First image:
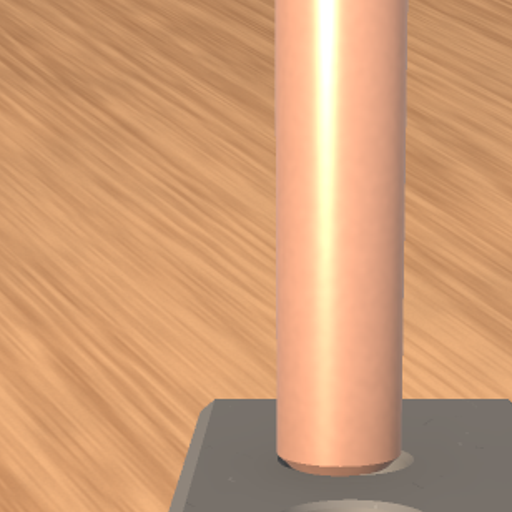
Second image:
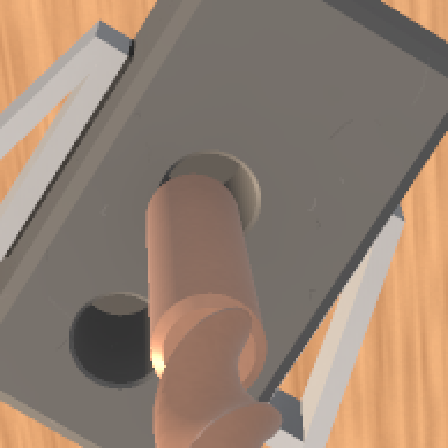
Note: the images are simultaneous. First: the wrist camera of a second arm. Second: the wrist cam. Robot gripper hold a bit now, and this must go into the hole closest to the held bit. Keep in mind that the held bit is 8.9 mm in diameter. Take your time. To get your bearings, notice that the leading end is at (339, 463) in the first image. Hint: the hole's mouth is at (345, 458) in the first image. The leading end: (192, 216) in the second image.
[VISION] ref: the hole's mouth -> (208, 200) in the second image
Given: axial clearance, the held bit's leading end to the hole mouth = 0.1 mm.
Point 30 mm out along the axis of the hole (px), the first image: (348, 34)
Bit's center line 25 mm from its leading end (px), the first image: (340, 107)
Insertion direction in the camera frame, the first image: [0.00, 0.97, 0.22]
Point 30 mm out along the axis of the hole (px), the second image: (222, 285)
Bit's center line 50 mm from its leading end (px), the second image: (212, 379)
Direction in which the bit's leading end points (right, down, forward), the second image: [-0.02, -0.25, 0.97]
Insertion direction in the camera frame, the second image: [-0.02, -0.25, 0.97]
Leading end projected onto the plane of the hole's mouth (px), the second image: (192, 216)
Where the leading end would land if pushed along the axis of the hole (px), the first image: (338, 465)

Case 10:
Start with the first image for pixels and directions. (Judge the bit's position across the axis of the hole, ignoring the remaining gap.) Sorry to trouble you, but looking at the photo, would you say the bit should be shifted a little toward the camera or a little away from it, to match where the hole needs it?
away

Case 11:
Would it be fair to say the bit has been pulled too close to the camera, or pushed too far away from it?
pulled
